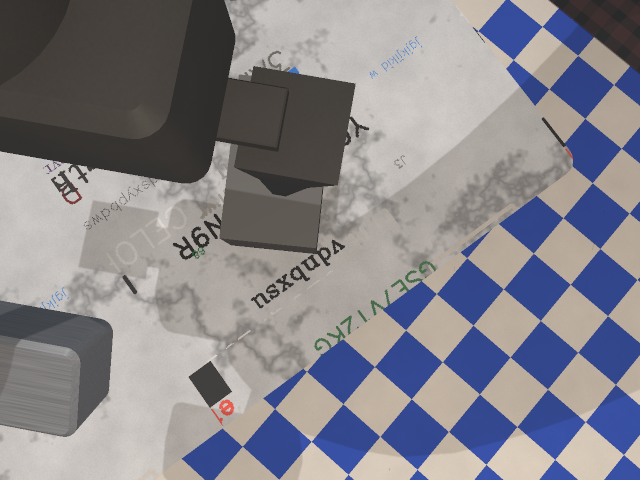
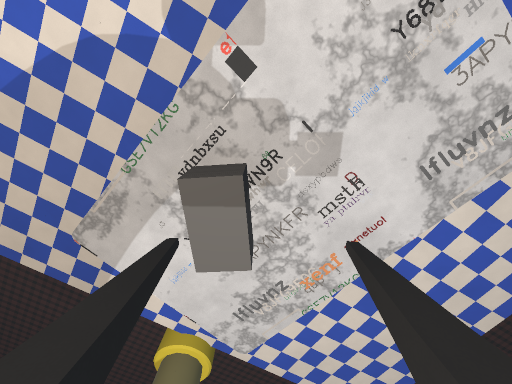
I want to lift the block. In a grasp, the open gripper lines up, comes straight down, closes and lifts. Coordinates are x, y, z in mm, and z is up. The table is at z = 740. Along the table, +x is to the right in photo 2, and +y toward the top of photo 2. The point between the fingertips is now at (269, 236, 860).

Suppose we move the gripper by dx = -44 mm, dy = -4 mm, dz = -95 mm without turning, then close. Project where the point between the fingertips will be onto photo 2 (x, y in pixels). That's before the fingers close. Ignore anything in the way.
(220, 194)

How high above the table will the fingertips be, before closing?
25 mm

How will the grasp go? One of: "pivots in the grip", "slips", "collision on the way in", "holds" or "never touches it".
holds
